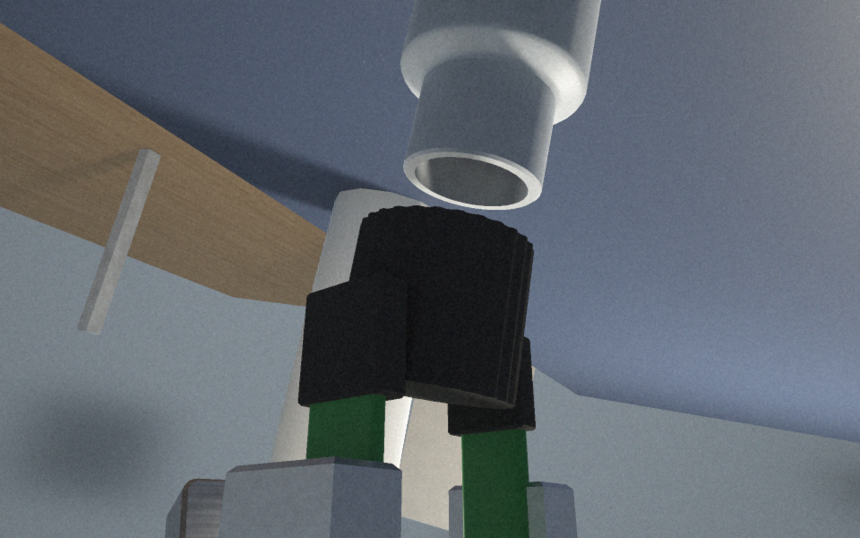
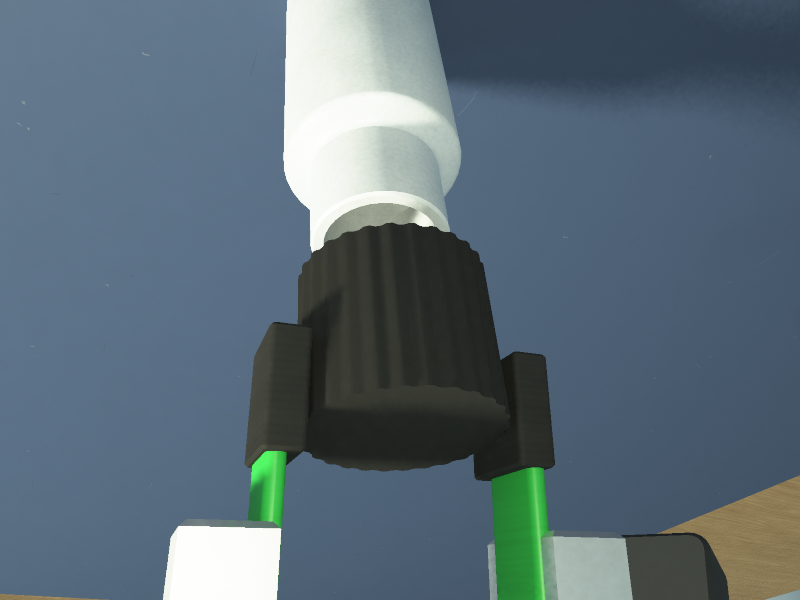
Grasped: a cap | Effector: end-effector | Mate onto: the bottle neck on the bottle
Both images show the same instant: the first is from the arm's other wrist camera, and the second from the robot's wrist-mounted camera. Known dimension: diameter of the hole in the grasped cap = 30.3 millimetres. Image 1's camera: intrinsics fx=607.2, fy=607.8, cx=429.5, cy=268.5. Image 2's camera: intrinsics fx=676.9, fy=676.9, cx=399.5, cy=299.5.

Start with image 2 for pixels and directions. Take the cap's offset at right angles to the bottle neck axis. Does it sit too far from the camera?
No.
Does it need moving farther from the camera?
Yes.
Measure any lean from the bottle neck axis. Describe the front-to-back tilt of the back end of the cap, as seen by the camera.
Leaning away from the camera
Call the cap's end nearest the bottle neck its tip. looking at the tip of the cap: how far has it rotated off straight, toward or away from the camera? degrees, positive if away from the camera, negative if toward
-3°
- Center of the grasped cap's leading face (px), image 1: [446, 241]
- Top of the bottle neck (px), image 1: [470, 183]
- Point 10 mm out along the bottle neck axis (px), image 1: [461, 229]
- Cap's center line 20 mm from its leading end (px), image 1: [430, 337]
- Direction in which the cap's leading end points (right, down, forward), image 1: [0.16, -0.95, 0.28]
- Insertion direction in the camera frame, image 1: [0.20, -0.95, 0.24]
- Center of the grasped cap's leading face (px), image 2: [391, 283]
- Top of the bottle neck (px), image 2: [381, 244]
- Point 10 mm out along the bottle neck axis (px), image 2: [384, 282]
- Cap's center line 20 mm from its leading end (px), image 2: [399, 376]
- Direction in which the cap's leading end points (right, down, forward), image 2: [-0.07, -0.83, 0.55]
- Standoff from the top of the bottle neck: 12.6 mm
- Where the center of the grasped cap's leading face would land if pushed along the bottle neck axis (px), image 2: [386, 234]
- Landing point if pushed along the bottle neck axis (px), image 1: [458, 184]
